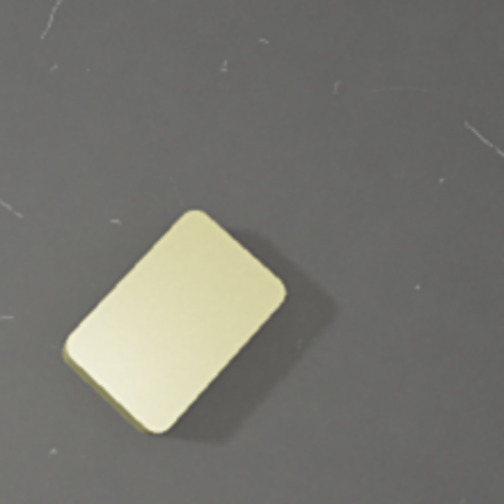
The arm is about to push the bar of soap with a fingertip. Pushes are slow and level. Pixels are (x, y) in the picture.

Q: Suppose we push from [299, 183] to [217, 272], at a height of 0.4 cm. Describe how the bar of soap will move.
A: It slides along with almost no turn.
